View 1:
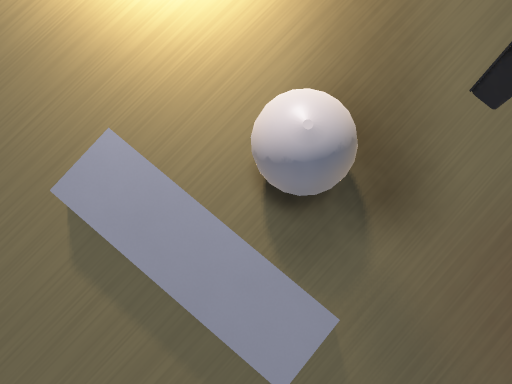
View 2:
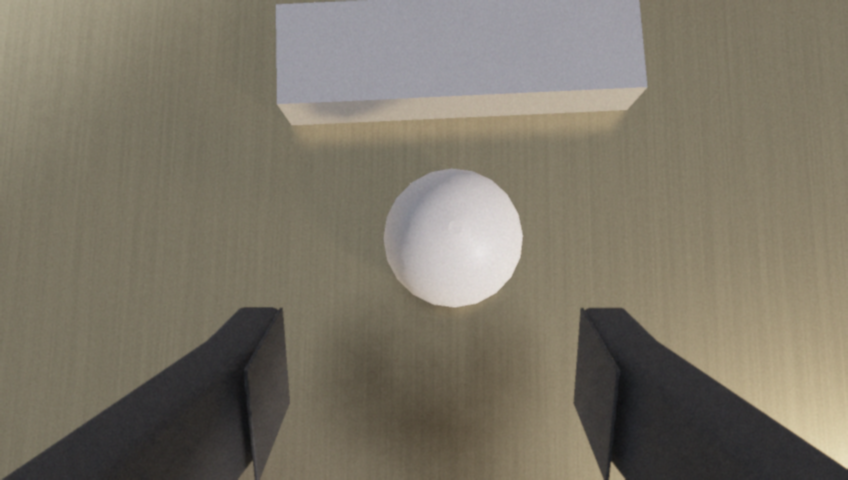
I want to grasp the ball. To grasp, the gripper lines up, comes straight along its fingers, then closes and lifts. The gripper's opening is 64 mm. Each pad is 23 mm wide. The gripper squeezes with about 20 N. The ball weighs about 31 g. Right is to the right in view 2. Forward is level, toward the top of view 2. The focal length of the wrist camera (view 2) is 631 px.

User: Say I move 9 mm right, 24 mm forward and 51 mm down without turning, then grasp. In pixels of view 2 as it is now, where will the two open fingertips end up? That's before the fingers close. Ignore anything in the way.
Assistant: [357, 268] and [566, 268]

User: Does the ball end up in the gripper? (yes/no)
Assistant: no
